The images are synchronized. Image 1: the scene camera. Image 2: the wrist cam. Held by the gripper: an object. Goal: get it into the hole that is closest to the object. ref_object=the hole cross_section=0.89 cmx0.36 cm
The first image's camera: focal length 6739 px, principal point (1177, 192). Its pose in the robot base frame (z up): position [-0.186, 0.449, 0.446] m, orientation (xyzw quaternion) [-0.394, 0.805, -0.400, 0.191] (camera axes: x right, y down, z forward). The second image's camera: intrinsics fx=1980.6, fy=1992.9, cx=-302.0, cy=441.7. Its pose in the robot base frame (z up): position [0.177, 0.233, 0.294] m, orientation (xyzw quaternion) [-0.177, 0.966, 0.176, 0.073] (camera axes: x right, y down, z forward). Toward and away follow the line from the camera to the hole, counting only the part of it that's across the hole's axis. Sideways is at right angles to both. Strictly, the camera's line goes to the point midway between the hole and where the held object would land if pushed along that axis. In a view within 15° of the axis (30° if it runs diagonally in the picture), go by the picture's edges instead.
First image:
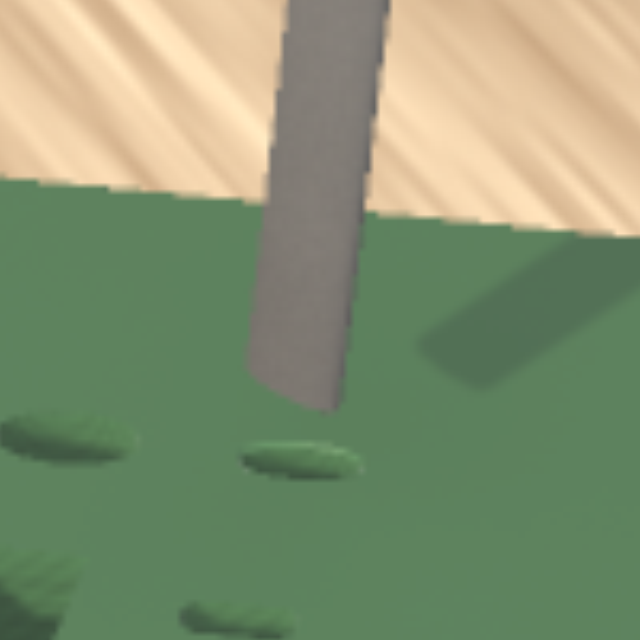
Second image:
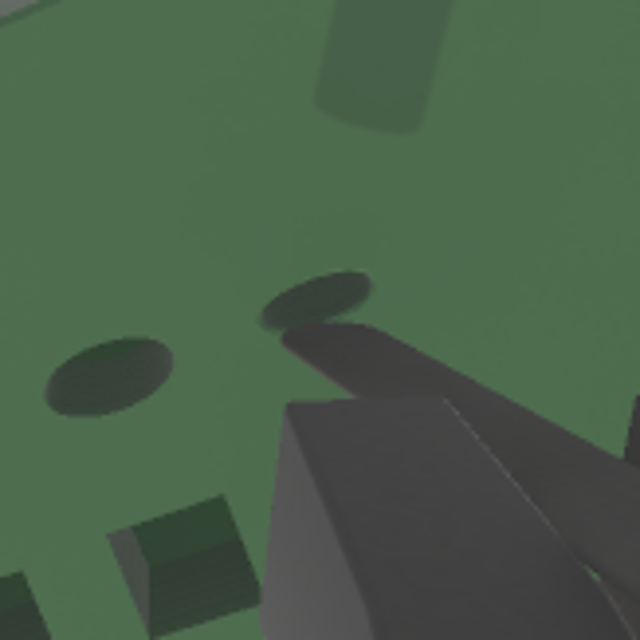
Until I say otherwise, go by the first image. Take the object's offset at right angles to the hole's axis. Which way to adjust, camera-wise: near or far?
Far.

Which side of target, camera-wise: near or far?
Near.

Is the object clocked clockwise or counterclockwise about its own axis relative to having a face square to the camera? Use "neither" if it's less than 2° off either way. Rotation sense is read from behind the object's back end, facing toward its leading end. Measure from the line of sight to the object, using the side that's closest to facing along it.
Clockwise

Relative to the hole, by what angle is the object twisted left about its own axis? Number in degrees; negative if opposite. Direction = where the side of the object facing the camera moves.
24

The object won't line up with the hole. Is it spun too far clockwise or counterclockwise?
It's spun 24° too far clockwise.

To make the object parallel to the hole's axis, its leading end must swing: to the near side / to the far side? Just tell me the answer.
Far side

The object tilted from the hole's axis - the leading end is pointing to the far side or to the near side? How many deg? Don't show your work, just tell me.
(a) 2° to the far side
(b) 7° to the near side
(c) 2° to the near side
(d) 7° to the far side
c
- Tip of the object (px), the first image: (292, 387)
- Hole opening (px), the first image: (300, 460)
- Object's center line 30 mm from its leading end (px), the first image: (334, 37)
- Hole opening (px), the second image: (316, 301)
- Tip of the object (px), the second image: (335, 341)
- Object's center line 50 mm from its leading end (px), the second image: (541, 468)
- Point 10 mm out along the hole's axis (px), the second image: (328, 334)
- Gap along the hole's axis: 0.0079 m
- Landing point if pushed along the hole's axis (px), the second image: (326, 314)
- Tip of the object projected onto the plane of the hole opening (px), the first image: (300, 472)
